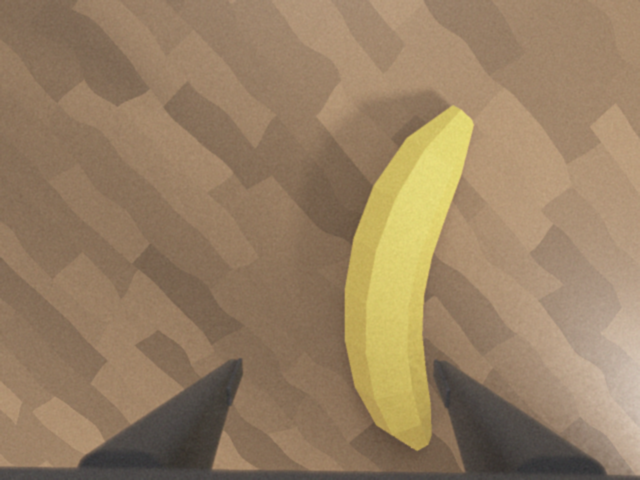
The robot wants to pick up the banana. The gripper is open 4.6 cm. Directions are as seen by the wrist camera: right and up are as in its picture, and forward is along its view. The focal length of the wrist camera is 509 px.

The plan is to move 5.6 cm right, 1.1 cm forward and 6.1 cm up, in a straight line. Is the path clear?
Yes

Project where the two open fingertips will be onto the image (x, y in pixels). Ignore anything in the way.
[460, 126] and [637, 124]

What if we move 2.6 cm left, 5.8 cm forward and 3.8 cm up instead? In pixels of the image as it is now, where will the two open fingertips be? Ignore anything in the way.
[194, 219] and [322, 219]

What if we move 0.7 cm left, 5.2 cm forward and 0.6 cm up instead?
[244, 310] and [377, 311]
